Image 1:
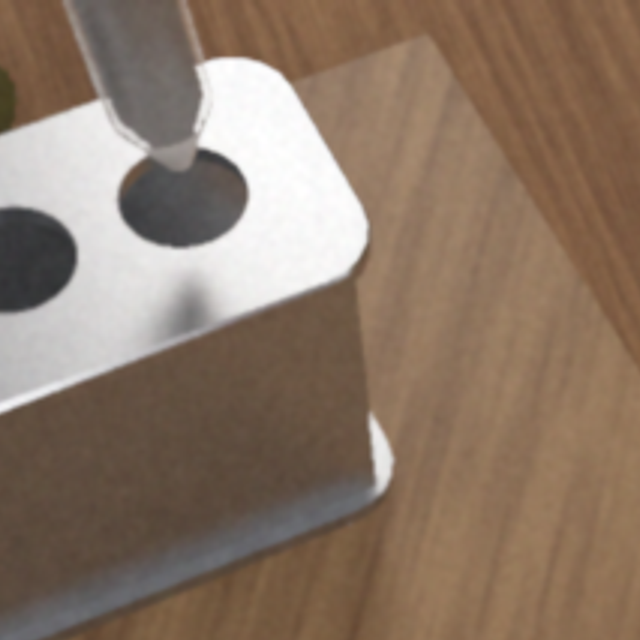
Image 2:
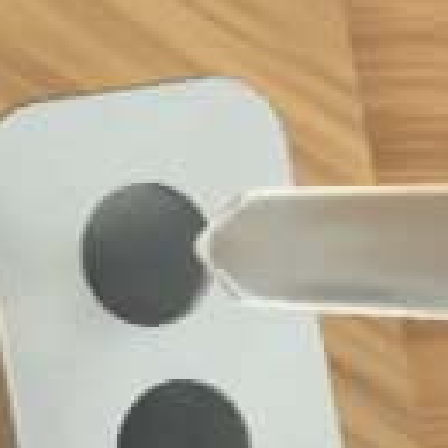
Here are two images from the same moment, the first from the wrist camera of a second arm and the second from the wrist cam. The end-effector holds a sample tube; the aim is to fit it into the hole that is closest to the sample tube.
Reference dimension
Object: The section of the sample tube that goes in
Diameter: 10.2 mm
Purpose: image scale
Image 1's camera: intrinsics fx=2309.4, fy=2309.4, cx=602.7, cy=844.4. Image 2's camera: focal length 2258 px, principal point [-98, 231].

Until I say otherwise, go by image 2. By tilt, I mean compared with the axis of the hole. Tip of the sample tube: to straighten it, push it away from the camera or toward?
Away
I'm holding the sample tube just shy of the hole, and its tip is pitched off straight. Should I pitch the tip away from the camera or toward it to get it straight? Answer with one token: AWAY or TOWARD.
AWAY
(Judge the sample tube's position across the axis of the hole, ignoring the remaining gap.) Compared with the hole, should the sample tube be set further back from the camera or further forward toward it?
Further forward
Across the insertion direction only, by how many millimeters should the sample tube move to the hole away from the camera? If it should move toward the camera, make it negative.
-2 mm
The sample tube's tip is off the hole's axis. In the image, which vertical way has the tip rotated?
Up
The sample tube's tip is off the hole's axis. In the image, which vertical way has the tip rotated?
Up
